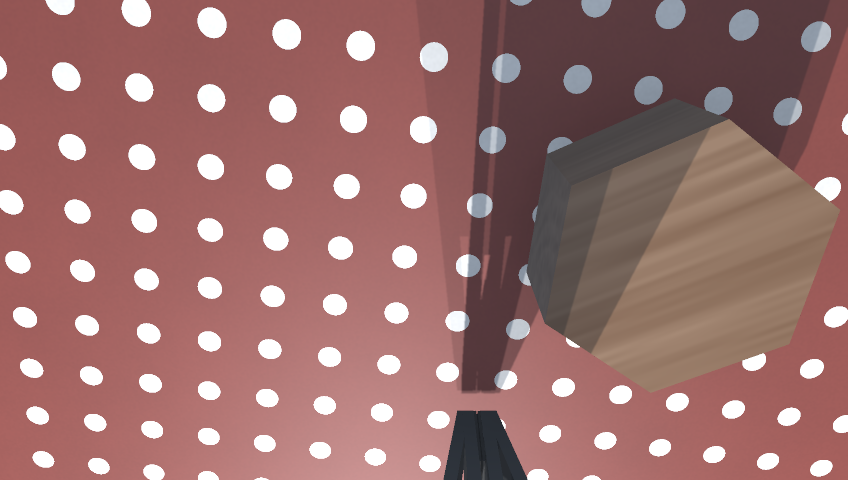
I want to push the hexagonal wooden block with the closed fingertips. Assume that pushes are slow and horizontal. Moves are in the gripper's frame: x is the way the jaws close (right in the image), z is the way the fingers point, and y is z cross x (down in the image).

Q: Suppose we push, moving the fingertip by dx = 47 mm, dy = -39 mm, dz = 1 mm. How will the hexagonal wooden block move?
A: It slides, and turns counterclockwise by about 45° (seen from above).

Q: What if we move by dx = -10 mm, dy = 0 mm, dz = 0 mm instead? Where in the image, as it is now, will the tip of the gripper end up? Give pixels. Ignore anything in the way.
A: (430, 422)

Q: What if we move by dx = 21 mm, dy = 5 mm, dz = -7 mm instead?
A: (571, 462)
